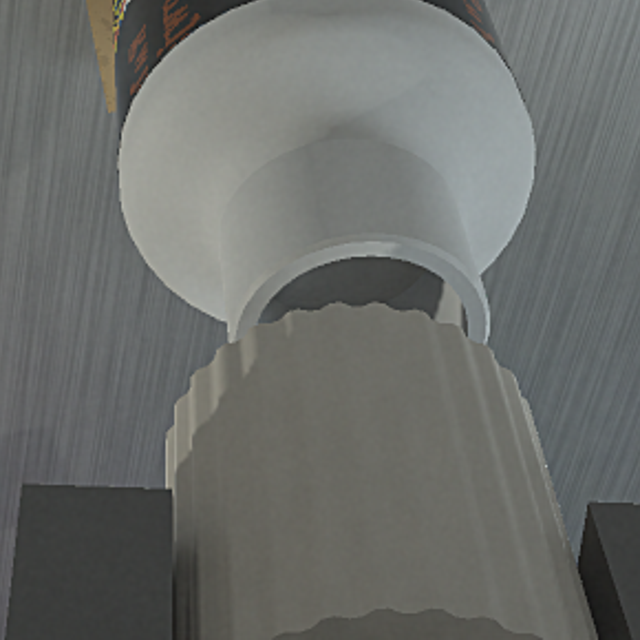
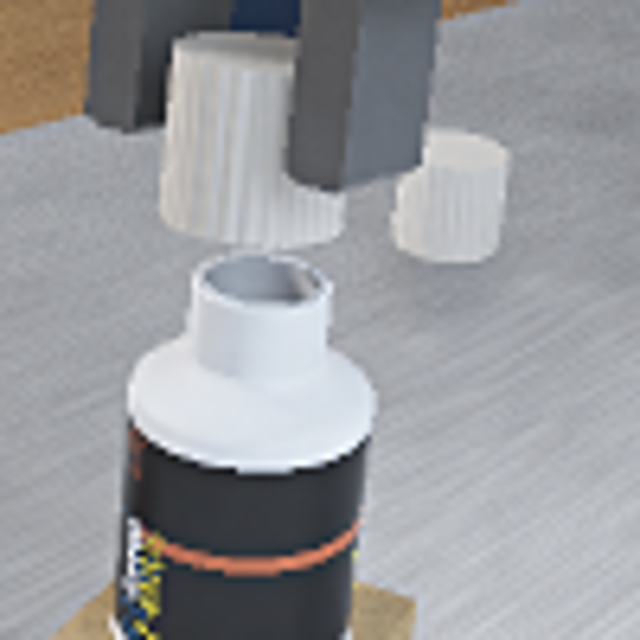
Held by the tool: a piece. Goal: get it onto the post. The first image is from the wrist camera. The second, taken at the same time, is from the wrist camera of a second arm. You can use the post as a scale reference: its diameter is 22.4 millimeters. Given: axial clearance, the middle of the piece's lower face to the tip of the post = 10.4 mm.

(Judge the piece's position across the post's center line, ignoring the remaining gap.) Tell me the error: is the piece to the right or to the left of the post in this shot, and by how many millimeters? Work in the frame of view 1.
To the left, 2.7 millimeters
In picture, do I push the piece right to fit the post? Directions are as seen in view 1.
Yes
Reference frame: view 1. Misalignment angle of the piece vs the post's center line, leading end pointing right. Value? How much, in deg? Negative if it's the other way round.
2
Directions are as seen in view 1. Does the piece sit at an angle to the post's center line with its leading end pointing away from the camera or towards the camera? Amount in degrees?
6° away
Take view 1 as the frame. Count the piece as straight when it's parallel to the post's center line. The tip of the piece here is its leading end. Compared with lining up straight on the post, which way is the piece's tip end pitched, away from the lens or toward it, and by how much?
Away from the lens, 6°
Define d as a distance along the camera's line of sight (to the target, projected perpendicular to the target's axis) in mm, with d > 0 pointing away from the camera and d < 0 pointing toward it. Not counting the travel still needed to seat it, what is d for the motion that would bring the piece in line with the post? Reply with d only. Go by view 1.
-0.9
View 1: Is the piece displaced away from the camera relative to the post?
Yes
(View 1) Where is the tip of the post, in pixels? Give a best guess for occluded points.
[360, 338]
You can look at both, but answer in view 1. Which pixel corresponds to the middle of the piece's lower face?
[349, 452]
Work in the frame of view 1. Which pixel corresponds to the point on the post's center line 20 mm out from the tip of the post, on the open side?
[403, 546]
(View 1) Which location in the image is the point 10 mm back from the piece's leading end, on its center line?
[364, 555]
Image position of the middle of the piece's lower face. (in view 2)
[250, 219]
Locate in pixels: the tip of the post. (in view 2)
[262, 280]
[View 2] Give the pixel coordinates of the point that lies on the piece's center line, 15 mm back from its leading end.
[259, 128]
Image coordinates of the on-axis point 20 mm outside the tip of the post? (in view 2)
[273, 165]
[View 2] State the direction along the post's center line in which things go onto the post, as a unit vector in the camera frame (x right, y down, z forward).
[-0.12, 0.94, 0.33]
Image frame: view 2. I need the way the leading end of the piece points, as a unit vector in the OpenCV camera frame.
[-0.12, 0.97, 0.23]
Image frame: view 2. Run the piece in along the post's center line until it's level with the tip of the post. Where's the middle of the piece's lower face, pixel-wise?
[245, 278]
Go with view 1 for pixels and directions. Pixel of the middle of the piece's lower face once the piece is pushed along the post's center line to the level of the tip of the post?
[330, 351]
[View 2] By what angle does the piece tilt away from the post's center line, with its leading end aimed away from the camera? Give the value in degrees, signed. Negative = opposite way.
-6
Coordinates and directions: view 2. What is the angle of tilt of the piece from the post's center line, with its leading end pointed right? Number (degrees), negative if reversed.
-1
